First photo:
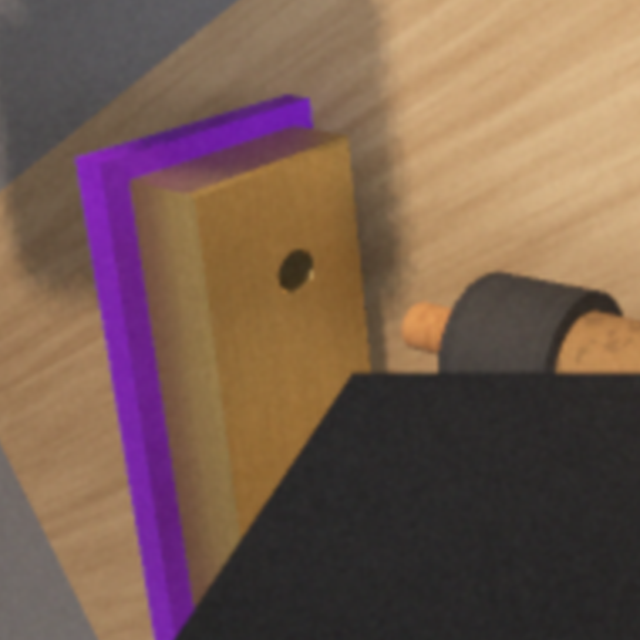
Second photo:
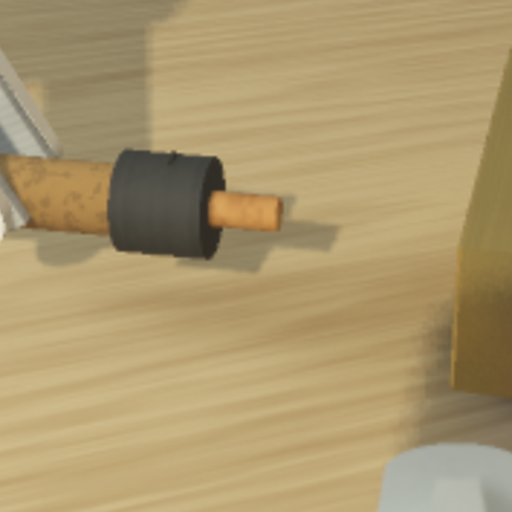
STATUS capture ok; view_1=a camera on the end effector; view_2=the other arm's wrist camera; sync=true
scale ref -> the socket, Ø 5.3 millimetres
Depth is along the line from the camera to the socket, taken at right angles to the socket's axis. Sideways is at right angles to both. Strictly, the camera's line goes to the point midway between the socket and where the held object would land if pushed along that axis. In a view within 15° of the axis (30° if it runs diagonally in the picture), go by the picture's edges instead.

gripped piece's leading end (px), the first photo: (417, 325)
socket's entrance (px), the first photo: (296, 270)
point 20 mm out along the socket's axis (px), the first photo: (419, 304)
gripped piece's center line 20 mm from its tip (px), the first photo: (571, 360)
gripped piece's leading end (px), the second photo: (279, 214)
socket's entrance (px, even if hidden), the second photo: (467, 268)
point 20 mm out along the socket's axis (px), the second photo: (328, 252)
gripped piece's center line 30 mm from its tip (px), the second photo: (67, 195)
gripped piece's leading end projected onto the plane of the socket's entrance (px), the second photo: (467, 235)
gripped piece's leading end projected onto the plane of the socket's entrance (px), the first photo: (248, 276)
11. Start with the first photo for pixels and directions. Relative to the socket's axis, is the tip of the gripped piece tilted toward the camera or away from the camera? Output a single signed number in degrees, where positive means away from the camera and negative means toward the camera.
1.4
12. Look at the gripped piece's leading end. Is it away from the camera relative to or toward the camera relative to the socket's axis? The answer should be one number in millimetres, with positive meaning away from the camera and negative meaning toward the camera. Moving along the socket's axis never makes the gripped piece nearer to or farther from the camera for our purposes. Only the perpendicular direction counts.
-6.7
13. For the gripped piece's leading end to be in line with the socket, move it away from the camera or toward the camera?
away
